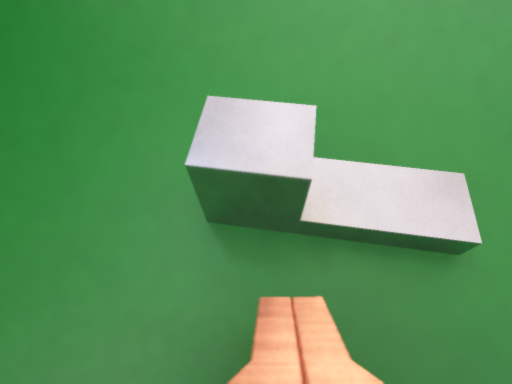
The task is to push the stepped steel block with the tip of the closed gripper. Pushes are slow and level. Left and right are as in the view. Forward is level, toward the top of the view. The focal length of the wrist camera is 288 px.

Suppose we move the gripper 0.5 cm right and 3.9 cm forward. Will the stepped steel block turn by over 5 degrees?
No.

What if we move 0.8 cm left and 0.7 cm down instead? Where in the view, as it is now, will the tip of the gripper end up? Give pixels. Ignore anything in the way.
(260, 329)

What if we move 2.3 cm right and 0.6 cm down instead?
(366, 329)
